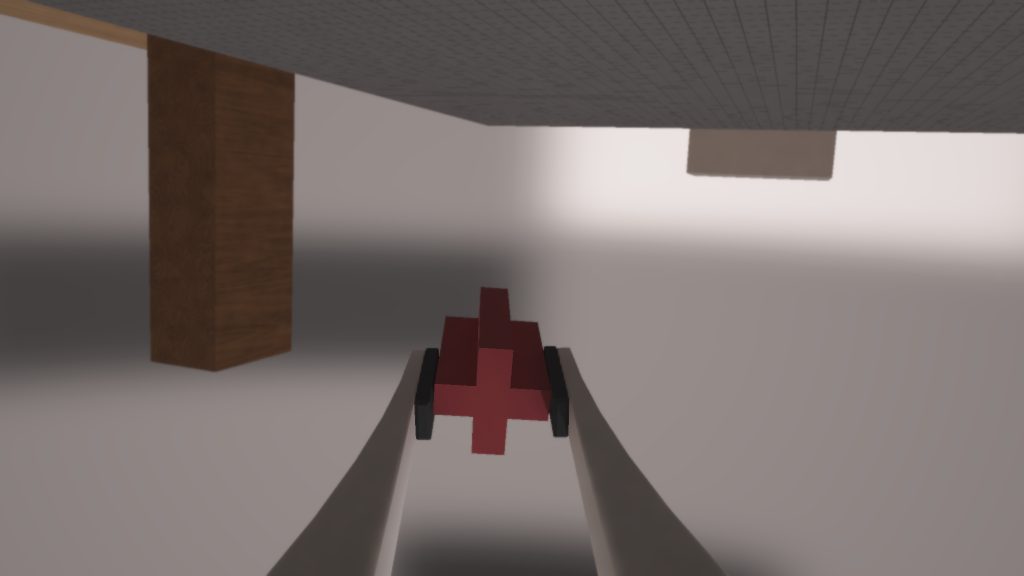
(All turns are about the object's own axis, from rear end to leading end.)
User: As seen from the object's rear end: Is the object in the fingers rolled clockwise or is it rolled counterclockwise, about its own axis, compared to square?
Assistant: clockwise

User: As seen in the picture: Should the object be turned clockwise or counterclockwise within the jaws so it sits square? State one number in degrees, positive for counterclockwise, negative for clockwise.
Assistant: 5

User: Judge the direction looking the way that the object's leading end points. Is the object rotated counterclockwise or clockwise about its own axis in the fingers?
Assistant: clockwise
